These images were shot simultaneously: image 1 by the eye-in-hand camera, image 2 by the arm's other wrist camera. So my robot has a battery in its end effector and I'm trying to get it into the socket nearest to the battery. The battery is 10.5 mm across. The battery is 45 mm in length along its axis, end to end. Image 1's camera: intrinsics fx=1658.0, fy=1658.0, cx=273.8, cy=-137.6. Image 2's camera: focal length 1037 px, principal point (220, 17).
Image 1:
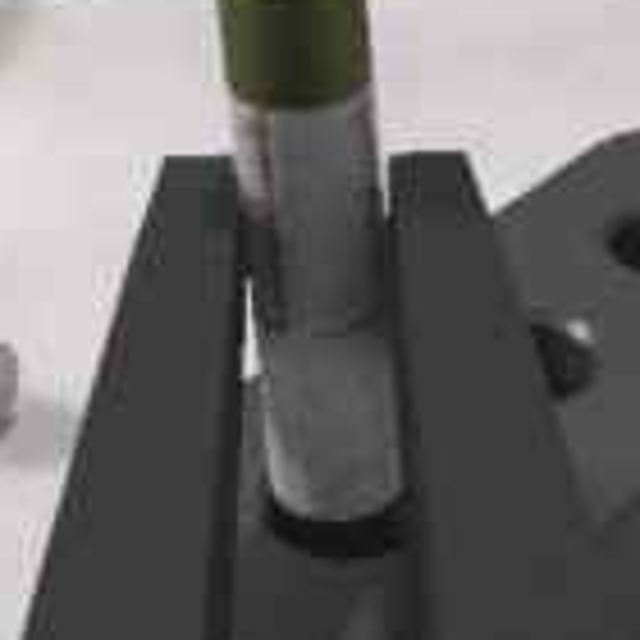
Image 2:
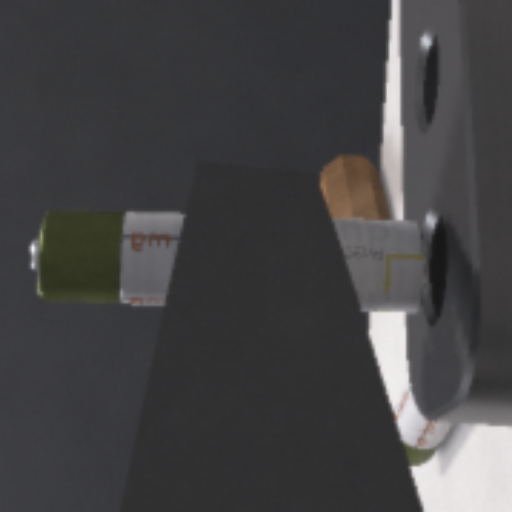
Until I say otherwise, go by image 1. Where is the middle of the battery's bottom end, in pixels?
(338, 477)
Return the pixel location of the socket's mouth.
(346, 496)
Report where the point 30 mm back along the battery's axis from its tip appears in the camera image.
(305, 134)
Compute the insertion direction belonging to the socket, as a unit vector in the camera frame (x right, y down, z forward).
[0.05, 0.94, 0.33]
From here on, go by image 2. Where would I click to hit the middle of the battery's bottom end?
(417, 266)
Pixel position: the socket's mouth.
(432, 264)
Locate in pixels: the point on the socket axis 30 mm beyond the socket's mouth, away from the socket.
(178, 245)
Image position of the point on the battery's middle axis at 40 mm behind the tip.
(78, 255)
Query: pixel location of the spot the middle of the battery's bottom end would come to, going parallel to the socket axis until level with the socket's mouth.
(432, 267)
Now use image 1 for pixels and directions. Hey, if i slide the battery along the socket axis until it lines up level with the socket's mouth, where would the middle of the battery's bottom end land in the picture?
(339, 494)
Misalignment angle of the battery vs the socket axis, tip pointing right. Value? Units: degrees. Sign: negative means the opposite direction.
+2.7
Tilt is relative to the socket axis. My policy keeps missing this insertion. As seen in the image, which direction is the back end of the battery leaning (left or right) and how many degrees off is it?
Left, 2.7 degrees
